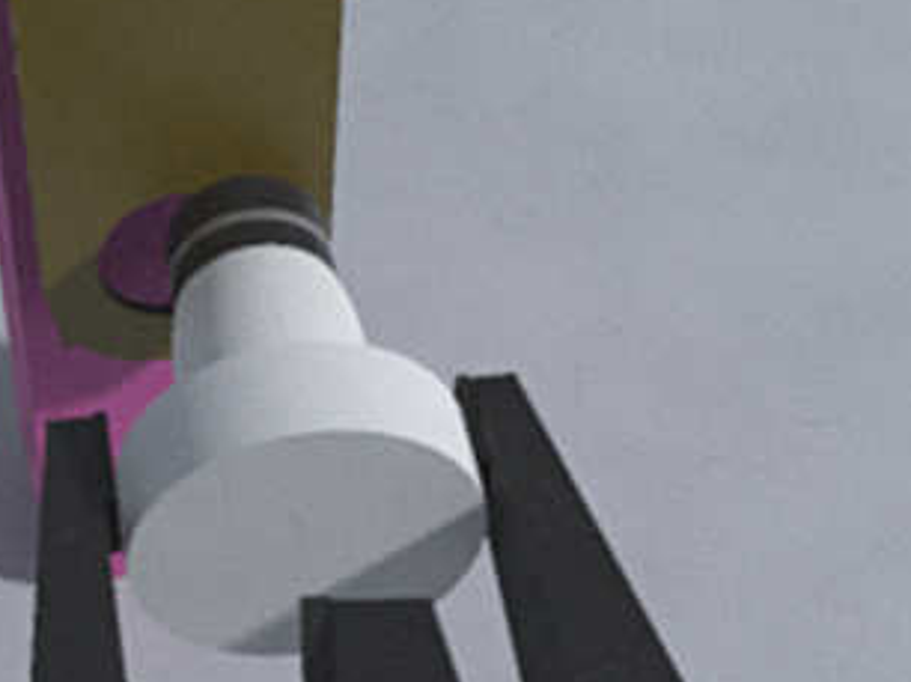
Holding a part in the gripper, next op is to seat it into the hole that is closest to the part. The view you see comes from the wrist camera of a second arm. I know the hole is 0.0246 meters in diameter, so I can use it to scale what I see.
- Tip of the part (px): [243, 235]
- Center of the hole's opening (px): [177, 256]
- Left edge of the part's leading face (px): [169, 254]
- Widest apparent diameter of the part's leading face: 155 px
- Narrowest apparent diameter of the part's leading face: 113 px
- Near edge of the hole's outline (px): [157, 198]
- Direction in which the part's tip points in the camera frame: [-0.15, -0.81, 0.57]
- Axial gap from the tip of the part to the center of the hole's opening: 4 mm
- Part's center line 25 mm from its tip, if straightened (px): [285, 356]
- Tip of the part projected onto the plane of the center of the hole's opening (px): [237, 217]
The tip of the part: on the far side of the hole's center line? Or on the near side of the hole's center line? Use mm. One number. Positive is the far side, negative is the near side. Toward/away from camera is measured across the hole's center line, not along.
-4
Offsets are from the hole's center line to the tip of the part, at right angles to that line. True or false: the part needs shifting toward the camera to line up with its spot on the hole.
False
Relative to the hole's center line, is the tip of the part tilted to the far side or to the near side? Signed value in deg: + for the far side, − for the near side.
1
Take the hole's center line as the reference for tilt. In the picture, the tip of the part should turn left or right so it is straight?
left
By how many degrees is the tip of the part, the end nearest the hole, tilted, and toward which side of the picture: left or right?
5° to the right
